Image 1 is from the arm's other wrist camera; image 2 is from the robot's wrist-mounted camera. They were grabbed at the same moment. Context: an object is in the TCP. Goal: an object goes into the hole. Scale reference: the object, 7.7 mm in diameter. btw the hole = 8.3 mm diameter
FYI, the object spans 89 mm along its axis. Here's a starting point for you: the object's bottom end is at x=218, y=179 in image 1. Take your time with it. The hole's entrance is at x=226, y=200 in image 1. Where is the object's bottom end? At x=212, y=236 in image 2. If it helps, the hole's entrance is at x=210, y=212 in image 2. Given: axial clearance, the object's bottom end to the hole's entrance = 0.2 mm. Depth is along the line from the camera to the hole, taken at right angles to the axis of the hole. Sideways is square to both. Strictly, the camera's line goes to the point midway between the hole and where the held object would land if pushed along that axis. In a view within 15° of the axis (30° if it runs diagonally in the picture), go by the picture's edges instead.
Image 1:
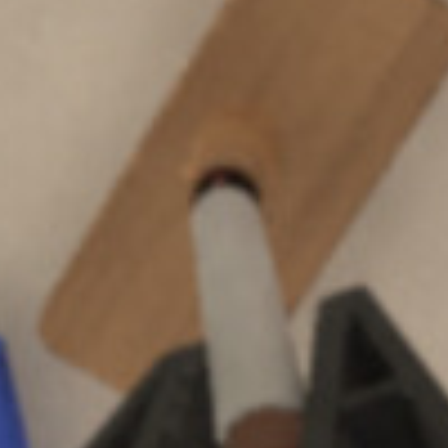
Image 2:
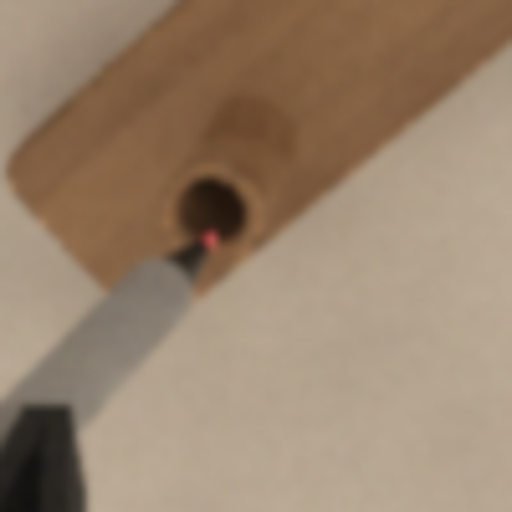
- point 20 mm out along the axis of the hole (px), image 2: x=174, y=277

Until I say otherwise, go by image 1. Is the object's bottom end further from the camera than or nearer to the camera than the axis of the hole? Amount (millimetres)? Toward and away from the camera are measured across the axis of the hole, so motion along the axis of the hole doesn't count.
nearer, 2 mm

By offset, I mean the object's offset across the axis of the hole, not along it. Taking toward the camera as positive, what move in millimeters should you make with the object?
-2 mm

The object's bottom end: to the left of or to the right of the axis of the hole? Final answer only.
left

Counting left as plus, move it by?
-2 mm

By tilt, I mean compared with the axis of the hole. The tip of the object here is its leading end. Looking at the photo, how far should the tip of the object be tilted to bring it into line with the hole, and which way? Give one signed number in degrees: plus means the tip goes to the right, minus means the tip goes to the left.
7°
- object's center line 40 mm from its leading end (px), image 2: x=82, y=373

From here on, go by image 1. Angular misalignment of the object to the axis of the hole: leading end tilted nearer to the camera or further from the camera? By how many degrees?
further, 3°

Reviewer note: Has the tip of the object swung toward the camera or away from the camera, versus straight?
The tip has swung 3° away from the camera.
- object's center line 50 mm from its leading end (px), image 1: x=244, y=316
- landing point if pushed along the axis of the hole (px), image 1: x=218, y=179
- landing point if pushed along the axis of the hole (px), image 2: x=212, y=235
